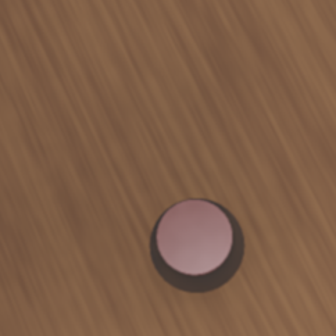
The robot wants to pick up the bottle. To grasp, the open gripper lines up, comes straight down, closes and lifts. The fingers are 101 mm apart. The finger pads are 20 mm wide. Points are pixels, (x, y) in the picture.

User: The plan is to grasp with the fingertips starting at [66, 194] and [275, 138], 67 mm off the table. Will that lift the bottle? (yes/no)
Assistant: no
